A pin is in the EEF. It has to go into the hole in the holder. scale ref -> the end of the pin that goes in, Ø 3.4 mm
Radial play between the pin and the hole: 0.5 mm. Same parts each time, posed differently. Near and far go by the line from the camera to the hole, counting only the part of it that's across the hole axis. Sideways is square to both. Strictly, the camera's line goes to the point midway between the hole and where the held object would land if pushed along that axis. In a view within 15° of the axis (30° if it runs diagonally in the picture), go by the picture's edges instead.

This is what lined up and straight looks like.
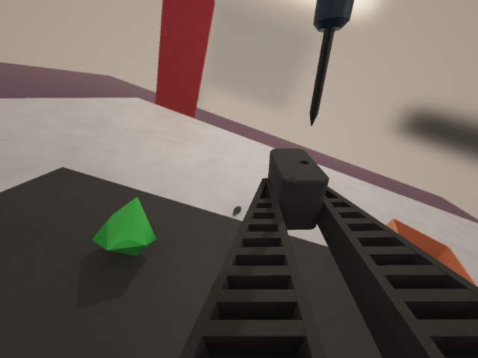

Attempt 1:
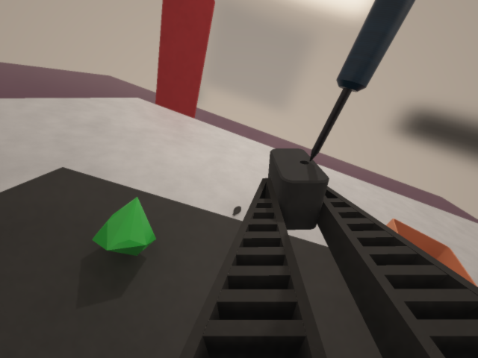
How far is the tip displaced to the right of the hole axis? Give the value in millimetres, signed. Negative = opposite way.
+2.3

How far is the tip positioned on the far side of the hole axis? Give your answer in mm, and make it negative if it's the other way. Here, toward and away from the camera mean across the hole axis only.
+1.3

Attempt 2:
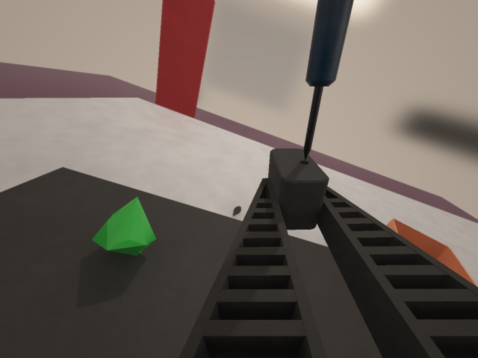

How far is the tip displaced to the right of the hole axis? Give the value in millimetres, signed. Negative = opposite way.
+0.1

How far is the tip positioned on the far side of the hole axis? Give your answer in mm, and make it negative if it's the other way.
+3.6
